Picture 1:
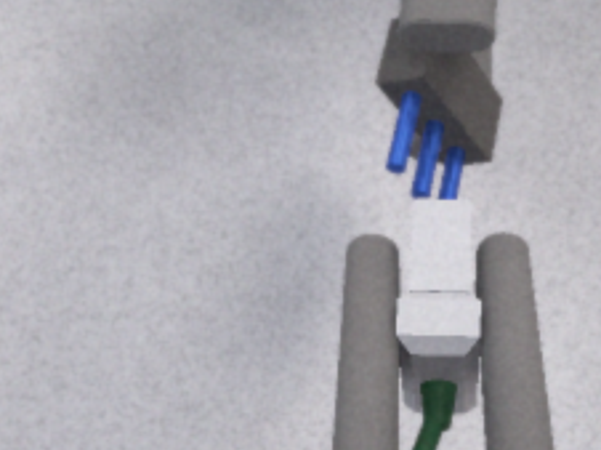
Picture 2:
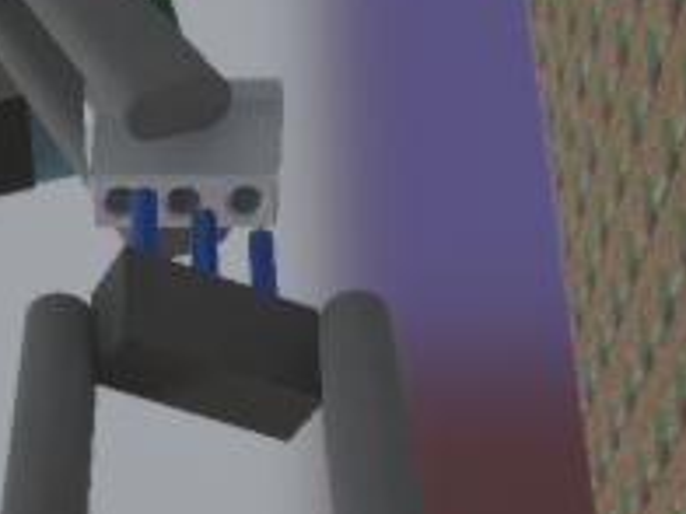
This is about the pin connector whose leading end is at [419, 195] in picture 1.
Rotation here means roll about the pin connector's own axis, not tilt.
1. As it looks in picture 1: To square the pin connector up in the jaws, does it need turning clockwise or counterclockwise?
Clockwise
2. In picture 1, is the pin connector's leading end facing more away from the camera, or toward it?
Toward
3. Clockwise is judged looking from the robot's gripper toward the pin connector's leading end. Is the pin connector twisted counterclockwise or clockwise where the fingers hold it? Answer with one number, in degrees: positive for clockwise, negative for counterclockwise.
27
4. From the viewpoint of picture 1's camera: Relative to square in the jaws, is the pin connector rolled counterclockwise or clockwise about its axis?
Counterclockwise
